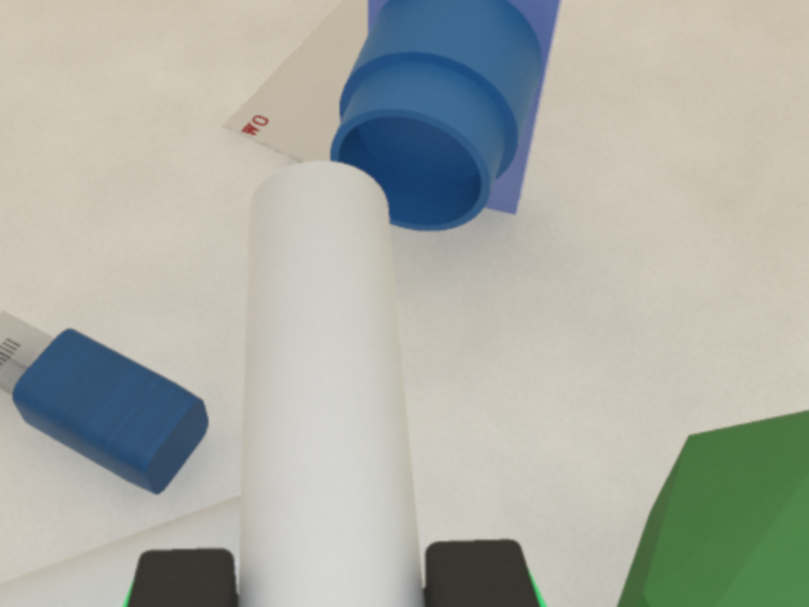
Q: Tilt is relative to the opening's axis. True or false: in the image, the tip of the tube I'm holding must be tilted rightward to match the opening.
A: True

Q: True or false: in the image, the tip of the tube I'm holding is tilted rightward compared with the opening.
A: False

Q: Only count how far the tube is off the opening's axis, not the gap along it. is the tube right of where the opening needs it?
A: no

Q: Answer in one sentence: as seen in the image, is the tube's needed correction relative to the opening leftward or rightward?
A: Its needed correction is rightward.

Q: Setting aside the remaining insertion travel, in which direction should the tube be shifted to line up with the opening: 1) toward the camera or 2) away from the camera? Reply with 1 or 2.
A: 2

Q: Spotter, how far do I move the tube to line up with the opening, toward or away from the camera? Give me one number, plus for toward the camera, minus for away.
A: -3 mm

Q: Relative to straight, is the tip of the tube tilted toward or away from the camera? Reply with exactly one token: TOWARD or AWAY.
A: AWAY
